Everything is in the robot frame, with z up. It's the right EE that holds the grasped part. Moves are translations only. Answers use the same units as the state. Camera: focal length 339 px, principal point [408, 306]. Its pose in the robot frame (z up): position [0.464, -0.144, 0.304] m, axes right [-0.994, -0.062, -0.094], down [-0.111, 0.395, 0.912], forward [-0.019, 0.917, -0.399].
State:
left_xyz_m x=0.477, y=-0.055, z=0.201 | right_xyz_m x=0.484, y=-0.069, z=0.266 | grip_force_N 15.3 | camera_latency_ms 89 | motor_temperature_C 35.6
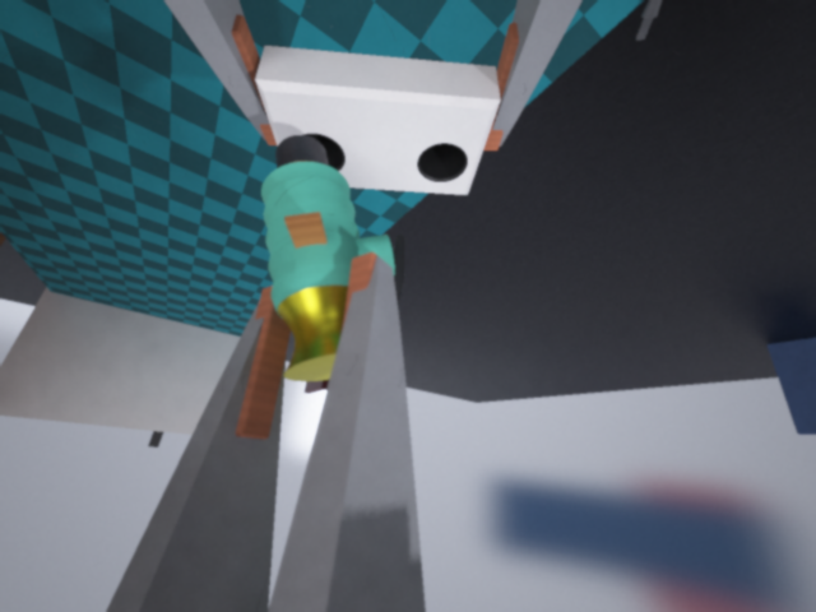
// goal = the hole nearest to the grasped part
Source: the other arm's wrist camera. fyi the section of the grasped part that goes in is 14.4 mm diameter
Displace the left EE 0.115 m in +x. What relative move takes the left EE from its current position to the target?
x=0.115, y=0.000, z=0.000

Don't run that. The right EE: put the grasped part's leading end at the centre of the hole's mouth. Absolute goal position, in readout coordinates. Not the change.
x=0.483, y=-0.059, z=0.256
